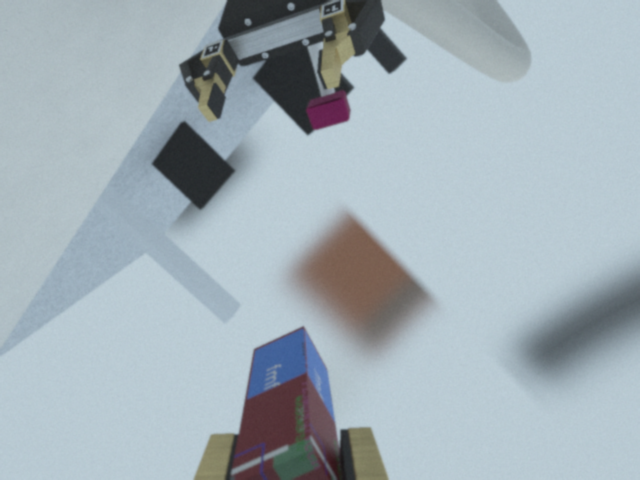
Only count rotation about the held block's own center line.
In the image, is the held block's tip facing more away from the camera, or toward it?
away

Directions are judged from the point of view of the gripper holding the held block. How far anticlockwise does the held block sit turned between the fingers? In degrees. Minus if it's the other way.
25
